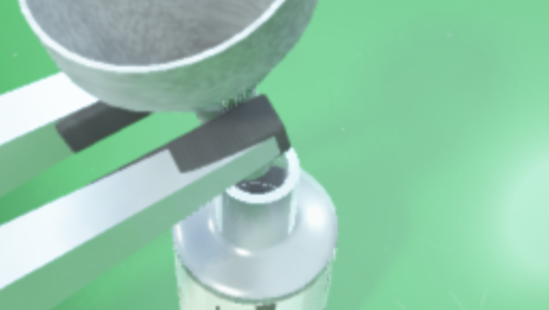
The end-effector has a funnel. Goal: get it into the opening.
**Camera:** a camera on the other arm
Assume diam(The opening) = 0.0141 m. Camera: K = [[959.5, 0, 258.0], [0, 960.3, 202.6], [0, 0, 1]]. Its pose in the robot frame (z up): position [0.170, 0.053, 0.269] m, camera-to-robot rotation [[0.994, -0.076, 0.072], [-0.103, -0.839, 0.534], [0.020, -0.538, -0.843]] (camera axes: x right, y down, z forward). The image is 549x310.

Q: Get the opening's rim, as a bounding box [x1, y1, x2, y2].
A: [224, 141, 289, 194]
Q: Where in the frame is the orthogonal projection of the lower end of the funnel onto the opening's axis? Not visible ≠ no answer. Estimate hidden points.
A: (258, 117)
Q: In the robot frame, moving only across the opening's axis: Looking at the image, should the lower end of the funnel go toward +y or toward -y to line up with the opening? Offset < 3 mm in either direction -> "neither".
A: +y
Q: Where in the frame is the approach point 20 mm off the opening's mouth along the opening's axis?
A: (259, 110)
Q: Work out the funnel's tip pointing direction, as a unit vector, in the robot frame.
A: [0.22, 0.09, -0.97]
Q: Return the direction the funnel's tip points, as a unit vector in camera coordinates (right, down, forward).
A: [0.19, 0.43, 0.88]
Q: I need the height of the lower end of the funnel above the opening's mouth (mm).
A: 17.6
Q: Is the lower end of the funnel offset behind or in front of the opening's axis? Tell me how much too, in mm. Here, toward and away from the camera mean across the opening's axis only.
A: 10.1 mm in front
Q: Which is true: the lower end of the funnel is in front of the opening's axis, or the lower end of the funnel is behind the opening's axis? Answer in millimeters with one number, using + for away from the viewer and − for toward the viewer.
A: -10.1
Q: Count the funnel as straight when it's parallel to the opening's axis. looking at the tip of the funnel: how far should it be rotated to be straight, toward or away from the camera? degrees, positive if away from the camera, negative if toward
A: -7°
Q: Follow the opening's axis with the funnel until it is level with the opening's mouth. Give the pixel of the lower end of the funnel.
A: (248, 206)
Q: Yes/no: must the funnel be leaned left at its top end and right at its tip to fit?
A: no
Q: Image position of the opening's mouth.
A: (257, 167)
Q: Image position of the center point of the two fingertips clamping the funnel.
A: (253, 79)
